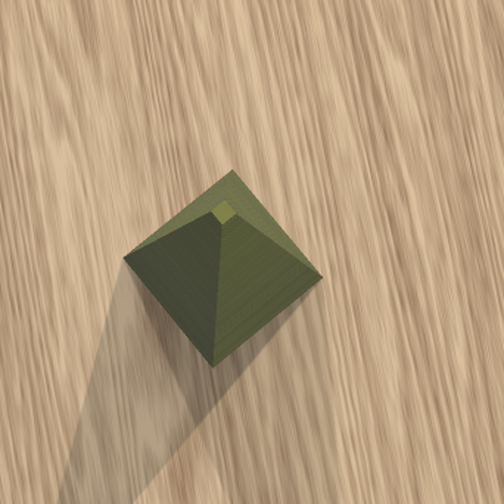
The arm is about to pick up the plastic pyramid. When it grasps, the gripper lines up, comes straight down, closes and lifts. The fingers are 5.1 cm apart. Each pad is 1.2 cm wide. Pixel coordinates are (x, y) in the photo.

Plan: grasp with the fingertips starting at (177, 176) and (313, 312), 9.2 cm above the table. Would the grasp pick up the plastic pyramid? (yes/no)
yes
